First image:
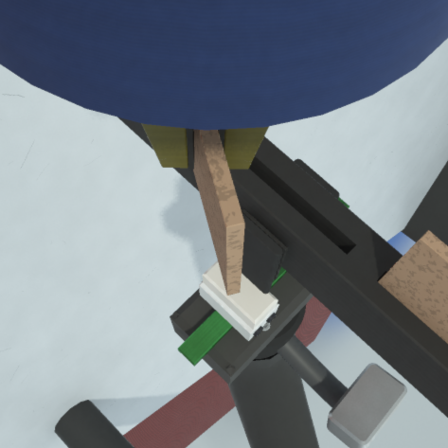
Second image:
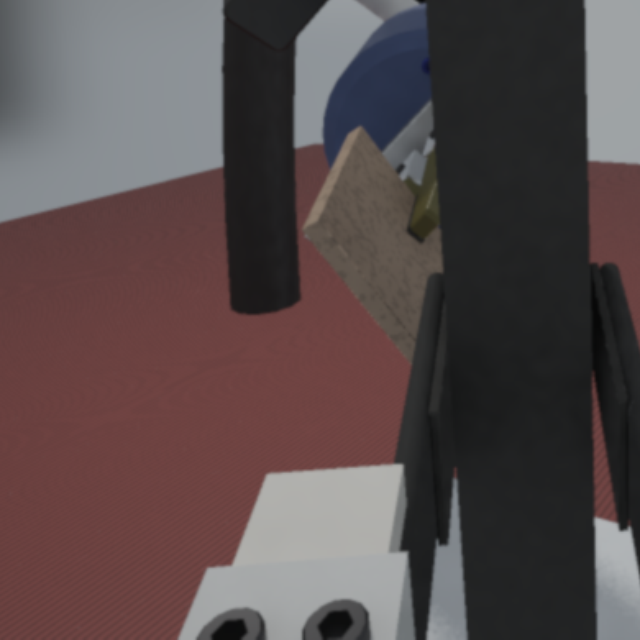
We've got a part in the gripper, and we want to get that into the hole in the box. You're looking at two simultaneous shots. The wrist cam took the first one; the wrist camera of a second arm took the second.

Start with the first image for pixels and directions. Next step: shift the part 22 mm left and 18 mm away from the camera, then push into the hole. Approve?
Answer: No. That move goes the wrong way. Swing the part's rear end 4° right and 5° away from the camera, pivoting on its leading end. Roll it 31° counterclockwise, as seen from its rear end. Move the part 22 mm right and 18 mm away from the camera. Then push it straight in.
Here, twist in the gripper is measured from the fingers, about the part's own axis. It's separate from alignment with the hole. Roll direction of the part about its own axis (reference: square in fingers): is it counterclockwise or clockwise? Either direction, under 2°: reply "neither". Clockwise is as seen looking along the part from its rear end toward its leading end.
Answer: counterclockwise
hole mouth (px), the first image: (291, 197)
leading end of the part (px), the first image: (211, 214)
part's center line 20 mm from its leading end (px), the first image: (209, 183)
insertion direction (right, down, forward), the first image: [-0.11, 0.36, 0.93]
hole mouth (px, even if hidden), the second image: (527, 302)
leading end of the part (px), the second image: (390, 325)
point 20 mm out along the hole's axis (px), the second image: (534, 246)
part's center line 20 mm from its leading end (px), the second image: (401, 272)
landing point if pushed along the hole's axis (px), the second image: (378, 357)
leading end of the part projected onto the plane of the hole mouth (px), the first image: (209, 228)
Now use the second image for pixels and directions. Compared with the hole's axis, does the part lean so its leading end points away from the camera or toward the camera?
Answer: toward
